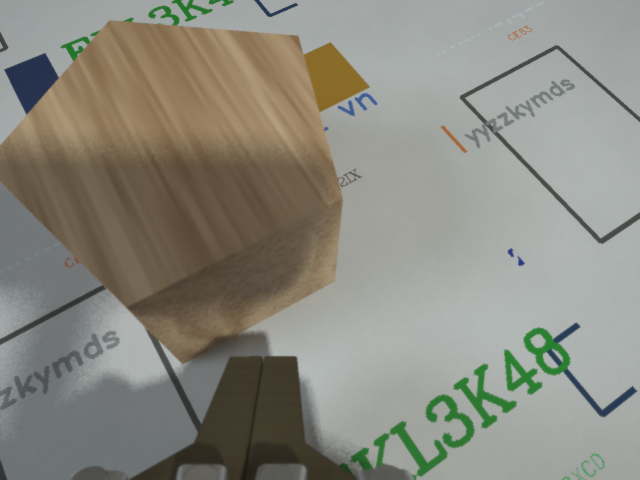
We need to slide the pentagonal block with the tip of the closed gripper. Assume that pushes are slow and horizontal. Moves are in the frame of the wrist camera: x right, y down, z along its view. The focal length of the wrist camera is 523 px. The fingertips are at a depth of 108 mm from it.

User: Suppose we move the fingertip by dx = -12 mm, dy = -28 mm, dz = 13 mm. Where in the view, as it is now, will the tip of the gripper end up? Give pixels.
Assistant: (221, 268)

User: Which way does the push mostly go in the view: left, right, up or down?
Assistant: up

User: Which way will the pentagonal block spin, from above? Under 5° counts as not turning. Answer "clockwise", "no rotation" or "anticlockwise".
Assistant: no rotation

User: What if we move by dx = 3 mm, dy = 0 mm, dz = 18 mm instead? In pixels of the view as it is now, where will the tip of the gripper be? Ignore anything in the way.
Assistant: (285, 381)

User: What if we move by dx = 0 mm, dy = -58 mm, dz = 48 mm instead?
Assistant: (281, 161)
